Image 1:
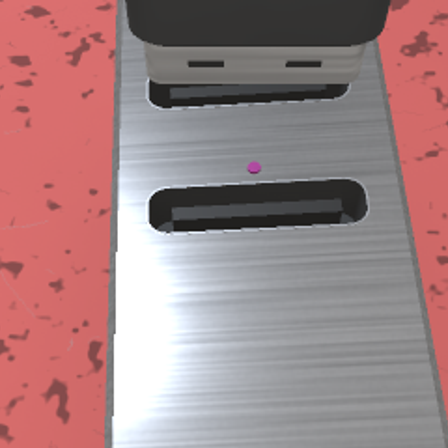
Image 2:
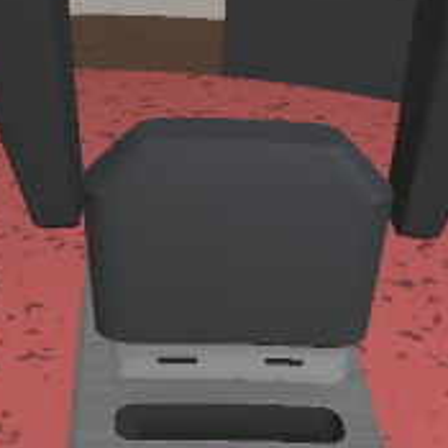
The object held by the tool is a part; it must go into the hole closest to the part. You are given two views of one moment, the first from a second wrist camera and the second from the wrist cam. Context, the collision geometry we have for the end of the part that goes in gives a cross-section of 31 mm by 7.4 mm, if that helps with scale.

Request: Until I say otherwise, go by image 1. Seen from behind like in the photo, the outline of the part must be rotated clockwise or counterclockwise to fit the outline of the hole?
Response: counterclockwise

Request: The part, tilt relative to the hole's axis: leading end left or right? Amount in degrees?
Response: 2 deg left

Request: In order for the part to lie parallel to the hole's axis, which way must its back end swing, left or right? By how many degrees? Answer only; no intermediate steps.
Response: 2 deg left
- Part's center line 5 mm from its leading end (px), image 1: (254, 34)

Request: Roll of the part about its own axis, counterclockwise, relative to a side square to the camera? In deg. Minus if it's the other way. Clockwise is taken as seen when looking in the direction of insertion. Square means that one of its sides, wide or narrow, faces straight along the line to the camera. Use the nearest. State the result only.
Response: 4
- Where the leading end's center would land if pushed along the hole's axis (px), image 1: (251, 105)
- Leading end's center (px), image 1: (252, 66)
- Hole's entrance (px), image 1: (247, 84)
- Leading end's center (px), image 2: (229, 364)
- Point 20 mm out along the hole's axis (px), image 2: (243, 301)
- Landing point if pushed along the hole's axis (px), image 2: (225, 401)
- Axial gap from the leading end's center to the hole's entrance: 6.8 mm

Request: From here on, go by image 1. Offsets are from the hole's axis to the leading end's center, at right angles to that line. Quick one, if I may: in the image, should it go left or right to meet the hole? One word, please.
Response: left

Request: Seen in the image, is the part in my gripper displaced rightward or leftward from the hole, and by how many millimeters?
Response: Rightward, 0.7 mm
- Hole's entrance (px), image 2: (230, 421)
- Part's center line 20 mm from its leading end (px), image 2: (235, 237)

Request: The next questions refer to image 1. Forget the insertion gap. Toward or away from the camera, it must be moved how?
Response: Away from the camera

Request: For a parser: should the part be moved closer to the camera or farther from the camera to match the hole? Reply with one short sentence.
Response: It should be moved farther from the camera.
